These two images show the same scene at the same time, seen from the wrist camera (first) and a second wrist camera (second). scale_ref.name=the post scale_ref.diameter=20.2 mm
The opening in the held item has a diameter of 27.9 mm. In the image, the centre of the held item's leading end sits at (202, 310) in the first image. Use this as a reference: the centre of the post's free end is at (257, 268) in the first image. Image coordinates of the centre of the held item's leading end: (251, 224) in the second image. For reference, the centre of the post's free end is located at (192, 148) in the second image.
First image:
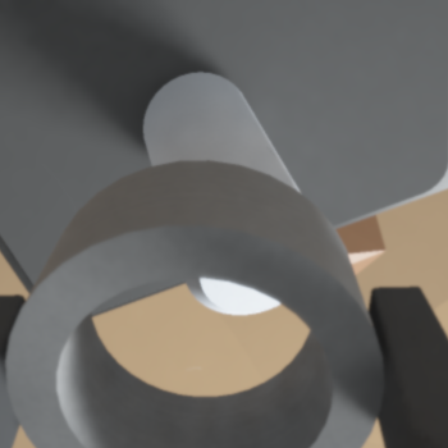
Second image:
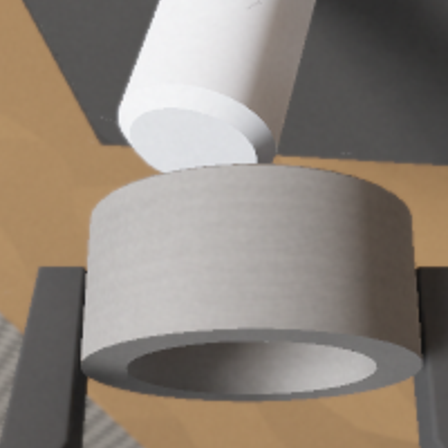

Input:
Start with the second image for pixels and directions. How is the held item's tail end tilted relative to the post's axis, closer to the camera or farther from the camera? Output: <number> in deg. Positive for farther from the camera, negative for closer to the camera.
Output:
9
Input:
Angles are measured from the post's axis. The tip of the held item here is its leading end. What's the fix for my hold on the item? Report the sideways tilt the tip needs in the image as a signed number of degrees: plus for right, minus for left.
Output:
14°
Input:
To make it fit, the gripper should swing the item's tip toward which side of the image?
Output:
Right
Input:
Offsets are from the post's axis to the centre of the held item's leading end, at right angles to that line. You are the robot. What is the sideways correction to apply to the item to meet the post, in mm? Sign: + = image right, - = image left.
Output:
-9 mm
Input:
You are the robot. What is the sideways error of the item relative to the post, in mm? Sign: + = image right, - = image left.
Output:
+9 mm
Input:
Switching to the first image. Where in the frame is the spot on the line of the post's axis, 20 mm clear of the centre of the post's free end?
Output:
(302, 373)
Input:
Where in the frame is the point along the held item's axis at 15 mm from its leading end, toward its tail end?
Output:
(196, 385)
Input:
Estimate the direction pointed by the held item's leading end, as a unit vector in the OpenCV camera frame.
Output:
[0.02, -0.57, 0.82]
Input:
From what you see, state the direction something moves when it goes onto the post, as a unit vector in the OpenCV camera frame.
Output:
[-0.22, -0.68, 0.70]
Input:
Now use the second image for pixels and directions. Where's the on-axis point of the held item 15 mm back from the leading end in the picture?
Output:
(252, 350)
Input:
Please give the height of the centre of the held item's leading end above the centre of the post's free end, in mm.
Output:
8 mm
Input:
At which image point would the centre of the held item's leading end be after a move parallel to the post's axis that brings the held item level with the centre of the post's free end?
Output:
(266, 169)
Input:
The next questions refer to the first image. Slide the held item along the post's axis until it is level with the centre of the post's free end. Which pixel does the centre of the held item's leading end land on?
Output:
(190, 271)
